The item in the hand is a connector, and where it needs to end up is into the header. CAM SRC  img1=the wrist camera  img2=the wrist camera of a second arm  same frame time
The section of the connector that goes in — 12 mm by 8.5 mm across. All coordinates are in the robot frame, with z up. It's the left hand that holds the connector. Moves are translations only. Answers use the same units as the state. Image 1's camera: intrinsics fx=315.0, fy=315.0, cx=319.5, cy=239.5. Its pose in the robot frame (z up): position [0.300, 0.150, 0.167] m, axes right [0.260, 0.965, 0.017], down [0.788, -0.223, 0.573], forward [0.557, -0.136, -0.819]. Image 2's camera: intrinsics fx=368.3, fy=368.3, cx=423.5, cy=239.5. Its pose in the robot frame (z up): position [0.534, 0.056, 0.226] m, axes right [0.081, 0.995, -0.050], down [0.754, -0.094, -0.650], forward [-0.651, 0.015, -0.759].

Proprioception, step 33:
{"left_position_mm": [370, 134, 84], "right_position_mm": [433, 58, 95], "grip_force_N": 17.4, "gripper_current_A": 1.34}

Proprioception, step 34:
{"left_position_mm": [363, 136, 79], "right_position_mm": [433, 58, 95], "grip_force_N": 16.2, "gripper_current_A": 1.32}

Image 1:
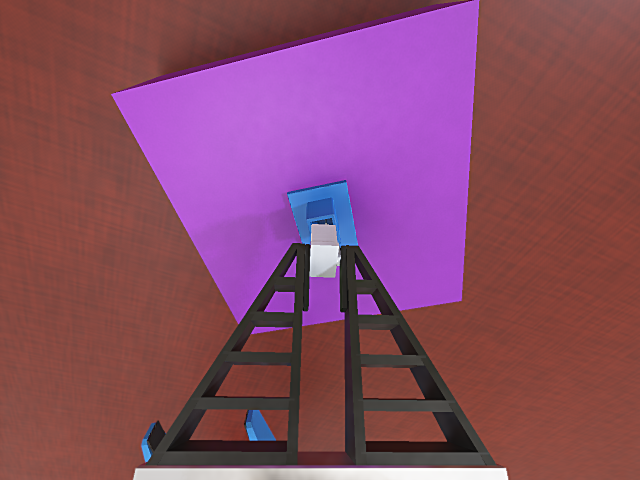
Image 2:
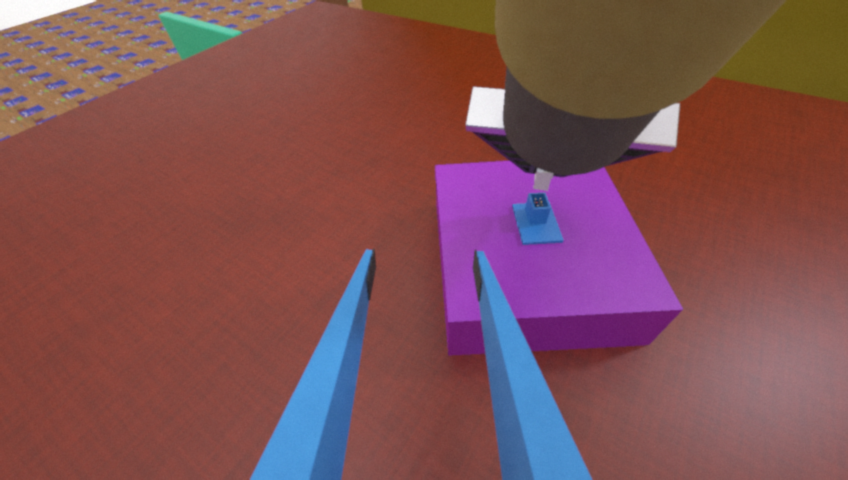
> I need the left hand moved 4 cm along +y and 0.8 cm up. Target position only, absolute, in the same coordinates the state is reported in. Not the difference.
[363, 176, 87]

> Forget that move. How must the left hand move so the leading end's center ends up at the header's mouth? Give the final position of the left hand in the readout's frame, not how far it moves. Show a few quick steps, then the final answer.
Now at [363, 136, 79]
Move by [4, 0, -10]
x: 363 + 4 = 367
y: 136 + 0 = 136
z: 79 - 10 = 69
So: [367, 136, 69]

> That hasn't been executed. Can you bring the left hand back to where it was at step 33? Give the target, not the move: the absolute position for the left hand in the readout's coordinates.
[370, 134, 84]
